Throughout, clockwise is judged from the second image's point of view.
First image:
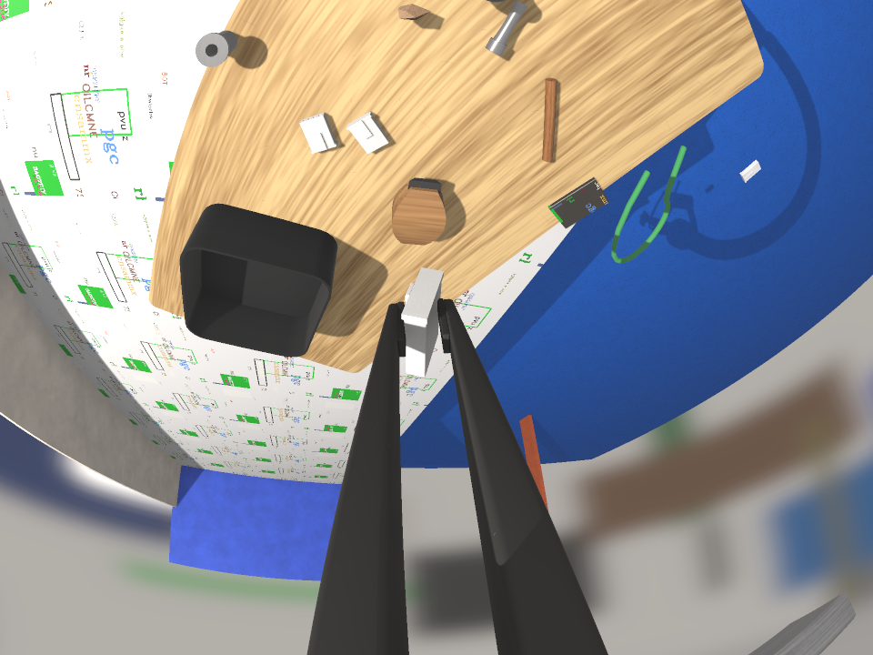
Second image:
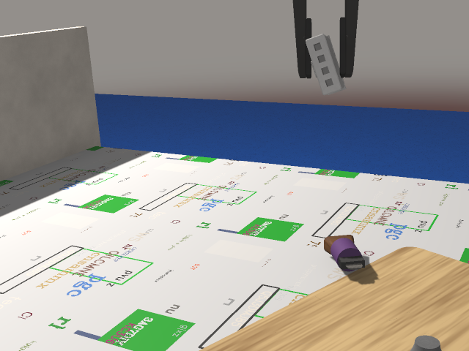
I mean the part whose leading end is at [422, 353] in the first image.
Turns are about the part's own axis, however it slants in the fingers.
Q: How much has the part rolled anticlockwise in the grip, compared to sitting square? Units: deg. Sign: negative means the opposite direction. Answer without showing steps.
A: 18
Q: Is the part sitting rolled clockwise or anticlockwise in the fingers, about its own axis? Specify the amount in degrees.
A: 18° anticlockwise
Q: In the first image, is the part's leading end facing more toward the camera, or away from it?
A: away
